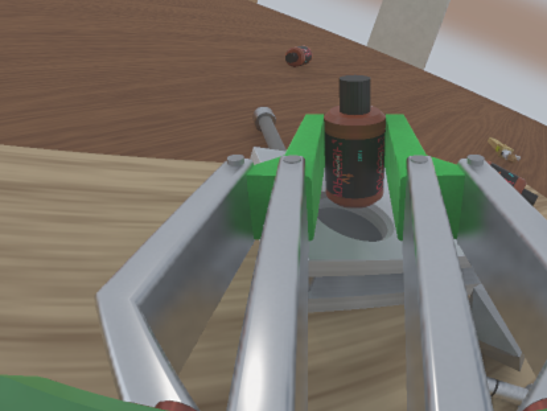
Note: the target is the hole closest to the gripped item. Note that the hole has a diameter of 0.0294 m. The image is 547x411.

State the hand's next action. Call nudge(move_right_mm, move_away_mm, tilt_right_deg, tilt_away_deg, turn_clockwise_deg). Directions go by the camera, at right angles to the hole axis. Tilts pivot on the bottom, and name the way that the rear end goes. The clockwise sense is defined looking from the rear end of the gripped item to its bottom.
nudge(1.9, -7.8, 19, 4, 0)
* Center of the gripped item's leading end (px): (354, 197)
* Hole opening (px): (352, 214)
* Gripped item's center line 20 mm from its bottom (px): (354, 149)
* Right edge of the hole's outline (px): (389, 228)
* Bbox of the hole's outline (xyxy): [315, 193, 389, 238]
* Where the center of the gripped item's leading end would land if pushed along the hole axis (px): (351, 204)
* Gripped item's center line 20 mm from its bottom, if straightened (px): (372, 151)
